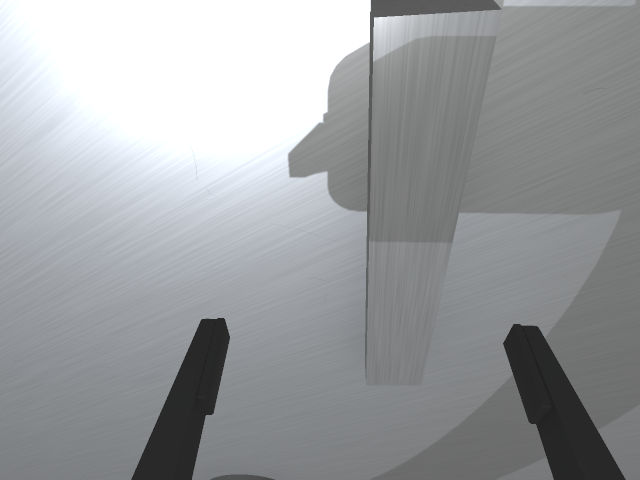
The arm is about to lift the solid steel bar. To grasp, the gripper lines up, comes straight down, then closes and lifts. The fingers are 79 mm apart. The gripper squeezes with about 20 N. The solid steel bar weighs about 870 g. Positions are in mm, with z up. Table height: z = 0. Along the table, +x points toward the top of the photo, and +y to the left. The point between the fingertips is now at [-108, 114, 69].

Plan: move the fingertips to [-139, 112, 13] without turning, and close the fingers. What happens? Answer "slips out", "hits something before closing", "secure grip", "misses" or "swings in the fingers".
secure grip

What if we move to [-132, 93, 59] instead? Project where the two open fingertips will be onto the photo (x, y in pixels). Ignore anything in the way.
[305, 345] and [539, 350]

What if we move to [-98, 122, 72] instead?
[192, 311] and [492, 317]
